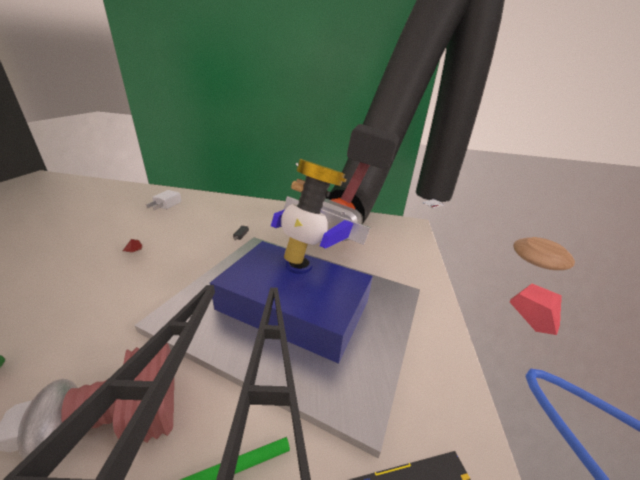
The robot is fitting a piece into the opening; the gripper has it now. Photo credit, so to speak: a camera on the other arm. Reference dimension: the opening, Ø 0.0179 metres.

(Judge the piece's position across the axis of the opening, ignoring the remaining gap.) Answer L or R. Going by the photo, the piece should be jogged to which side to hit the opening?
R
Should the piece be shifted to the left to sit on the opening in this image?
No
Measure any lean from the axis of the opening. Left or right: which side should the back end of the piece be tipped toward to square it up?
Left
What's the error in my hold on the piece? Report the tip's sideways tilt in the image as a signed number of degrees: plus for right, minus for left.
-15°
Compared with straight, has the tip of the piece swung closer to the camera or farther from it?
closer
